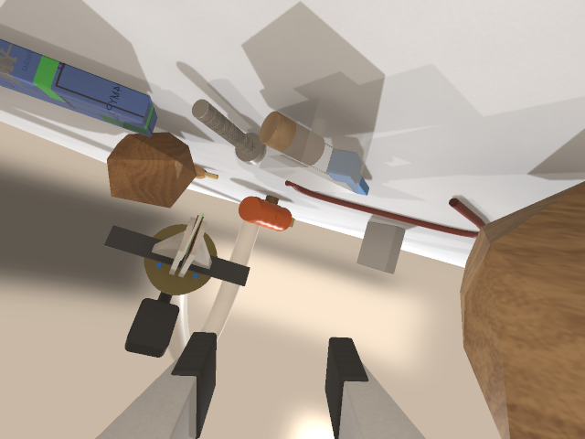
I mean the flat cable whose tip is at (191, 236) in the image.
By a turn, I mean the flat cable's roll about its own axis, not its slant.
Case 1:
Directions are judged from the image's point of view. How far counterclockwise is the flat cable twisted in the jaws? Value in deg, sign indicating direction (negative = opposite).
-4
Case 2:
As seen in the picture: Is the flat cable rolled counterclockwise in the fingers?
no
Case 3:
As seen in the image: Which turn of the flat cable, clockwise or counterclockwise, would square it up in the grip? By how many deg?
counterclockwise, 4°
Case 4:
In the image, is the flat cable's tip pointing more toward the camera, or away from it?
toward
